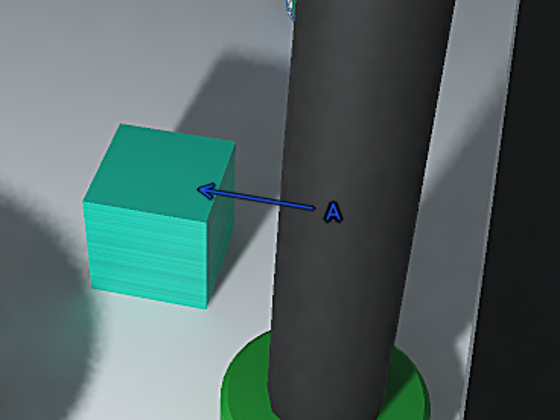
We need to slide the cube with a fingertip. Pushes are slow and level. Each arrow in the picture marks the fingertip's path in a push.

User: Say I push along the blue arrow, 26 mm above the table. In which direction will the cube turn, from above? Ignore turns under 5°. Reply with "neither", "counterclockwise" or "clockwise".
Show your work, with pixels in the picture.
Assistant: The push goes from (312, 208) to (200, 189).
In the picture, it goes mostly left.
The center of mass is at (162, 216).
The push's line passes above the center of mass.
Pushing left, above the center of mass, turns it counterclockwise.
Answer: counterclockwise
